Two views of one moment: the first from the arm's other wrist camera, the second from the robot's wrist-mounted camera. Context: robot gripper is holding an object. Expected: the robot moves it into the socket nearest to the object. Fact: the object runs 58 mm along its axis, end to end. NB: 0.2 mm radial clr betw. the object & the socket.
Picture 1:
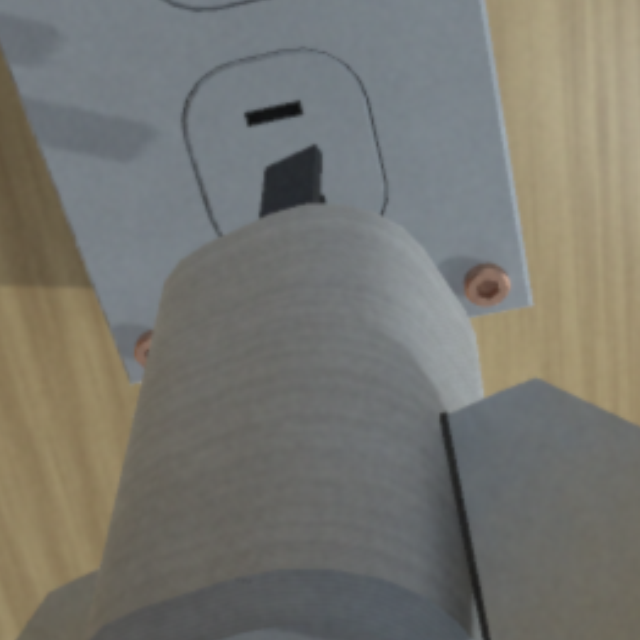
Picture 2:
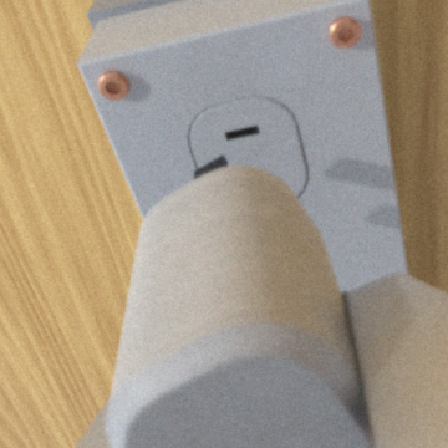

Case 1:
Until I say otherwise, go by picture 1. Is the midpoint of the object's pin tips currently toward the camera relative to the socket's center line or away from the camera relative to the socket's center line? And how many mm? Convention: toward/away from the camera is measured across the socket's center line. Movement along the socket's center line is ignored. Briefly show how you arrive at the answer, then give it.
Picture 1: tip at (323,200), socket at (286,161)
Picture 2: tip at (229,190), socket at (249,159)
Let g be the gap along the axis, d the offset away from picture 1's camera, and s the offset to the right in picture 1
s ≈ 4.1 mm
In picture 1 it looks 4.3 mm out along the axis: 0.45 g + 0.89 d - 0.03 s = 4.3
In picture 2 it looks 5.8 mm out along the axis: 0.54 g - 0.84 d + 0.01 s = 5.8
Solving: g = 10.3 mm, d = -0.2 mm
Final answer: Toward, 0.2 mm
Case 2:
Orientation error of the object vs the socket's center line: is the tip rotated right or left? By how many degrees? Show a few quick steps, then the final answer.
Tip at (323,200)
50 mm back along its center line: (307,622)
If it were straight, that would be at (346,557)
The difference has a component of 40.5 px left
At about 14.52 px/mm, that's 40.5 / 14.52 = 2.8 mm
Its back end leans asin(2.8 / 50) = 3° that way, so its tip points right
Final answer: Right, 3 degrees
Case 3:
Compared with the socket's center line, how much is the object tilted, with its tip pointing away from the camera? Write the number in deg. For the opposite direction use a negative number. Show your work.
If it were straight, the object would be seen about 29° from end-on
It's seen about 37° from end-on
Its back end leans 37 - 29 = 8° away from the camera, so its tip points toward the camera
Final answer: -8
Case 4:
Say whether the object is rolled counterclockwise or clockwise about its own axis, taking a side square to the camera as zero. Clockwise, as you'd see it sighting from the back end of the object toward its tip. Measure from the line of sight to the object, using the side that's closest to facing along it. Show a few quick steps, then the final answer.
Across its tip, its midline runs from (298,211) to (348,189)
Square to the camera, that would run from (294,199) to (352,201)
So it's rolled about 32° counterclockwise
Final answer: Counterclockwise
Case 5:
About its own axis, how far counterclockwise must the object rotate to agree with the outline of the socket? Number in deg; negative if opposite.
-17
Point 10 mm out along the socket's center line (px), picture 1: (286,201)
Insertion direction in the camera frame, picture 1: [0.00, -0.46, 0.89]
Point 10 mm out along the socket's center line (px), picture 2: (250,188)
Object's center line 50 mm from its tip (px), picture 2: (245,393)
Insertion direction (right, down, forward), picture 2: [-0.02, -0.53, 0.85]
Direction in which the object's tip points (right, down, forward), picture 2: [-0.08, -0.41, 0.91]
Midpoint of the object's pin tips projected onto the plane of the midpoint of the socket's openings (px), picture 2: (229,160)
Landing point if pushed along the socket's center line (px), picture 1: (320,158)
